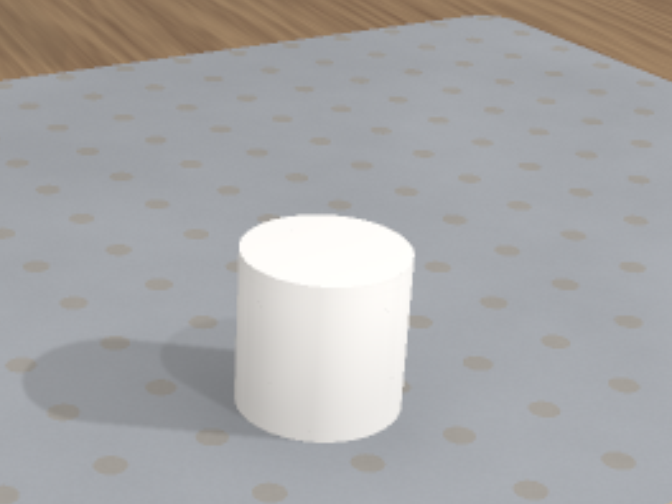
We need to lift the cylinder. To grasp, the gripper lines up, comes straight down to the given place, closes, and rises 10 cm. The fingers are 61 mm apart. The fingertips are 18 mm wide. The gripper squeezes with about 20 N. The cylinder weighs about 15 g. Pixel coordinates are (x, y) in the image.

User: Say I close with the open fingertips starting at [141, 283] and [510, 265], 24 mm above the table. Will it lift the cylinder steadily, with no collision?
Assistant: Yes.
